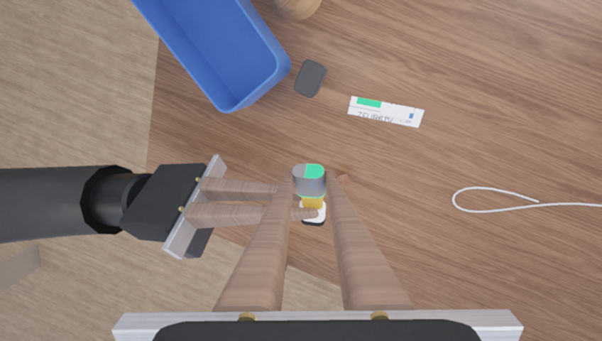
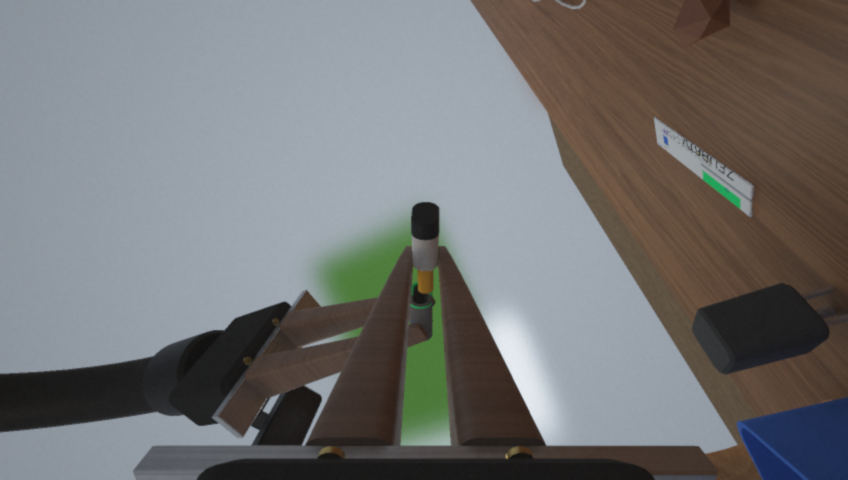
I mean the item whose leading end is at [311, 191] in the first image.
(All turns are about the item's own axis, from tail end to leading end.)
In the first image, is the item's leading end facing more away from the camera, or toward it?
Away
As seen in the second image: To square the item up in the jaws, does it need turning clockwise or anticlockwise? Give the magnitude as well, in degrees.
10° clockwise
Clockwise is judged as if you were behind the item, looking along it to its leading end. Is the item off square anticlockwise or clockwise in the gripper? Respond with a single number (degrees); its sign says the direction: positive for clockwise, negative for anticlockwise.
10
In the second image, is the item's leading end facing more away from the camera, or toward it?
Toward
